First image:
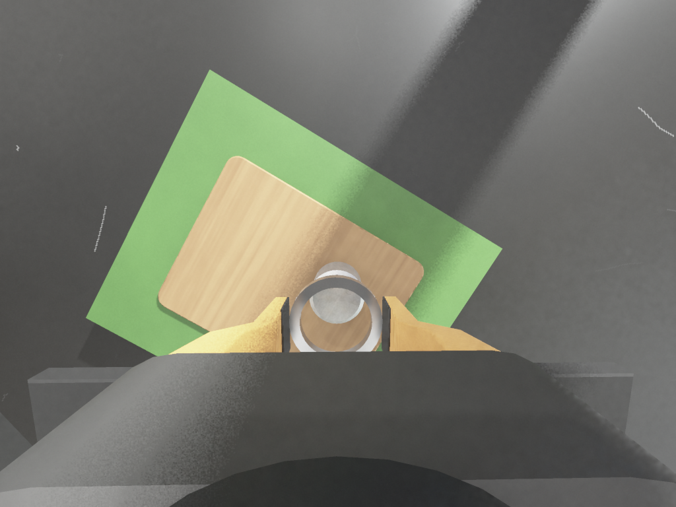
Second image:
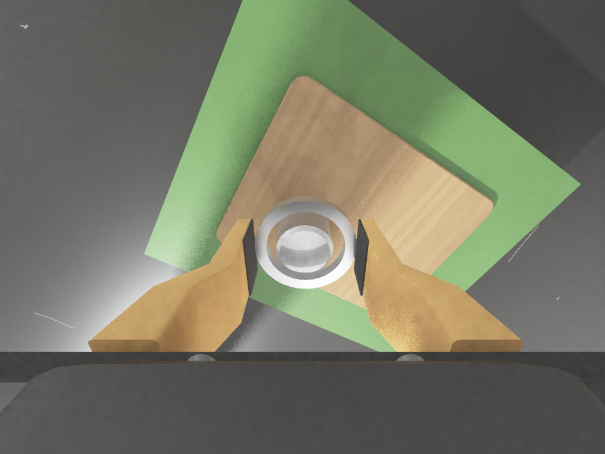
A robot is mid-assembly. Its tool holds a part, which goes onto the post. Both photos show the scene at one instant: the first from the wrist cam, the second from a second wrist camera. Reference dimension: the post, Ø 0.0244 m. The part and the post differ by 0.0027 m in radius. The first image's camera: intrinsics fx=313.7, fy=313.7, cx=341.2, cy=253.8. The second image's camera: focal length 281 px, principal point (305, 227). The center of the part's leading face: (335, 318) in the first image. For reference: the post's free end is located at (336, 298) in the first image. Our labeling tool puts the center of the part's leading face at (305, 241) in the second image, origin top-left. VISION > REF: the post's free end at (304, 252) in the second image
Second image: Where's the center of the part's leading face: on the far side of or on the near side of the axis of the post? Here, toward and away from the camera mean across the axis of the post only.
Near side
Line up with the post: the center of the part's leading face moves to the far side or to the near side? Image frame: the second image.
Far side
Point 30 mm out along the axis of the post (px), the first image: (335, 322)
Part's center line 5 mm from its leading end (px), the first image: (335, 323)
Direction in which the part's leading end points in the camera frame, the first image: [-0.02, -0.15, 0.99]
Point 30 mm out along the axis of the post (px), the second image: (306, 303)
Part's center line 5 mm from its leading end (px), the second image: (305, 248)
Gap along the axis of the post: 4.0 mm
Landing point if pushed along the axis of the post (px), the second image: (305, 236)
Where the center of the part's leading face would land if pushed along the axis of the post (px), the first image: (336, 315)
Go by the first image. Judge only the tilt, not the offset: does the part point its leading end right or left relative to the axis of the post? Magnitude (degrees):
Left, 1 degree
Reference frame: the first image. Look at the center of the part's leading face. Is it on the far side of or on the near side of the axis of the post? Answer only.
Far side
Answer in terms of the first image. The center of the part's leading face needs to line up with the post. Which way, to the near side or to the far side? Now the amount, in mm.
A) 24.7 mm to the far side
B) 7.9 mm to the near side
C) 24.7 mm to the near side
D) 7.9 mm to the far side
B
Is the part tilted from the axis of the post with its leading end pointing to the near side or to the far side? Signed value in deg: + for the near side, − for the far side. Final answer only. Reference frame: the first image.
1
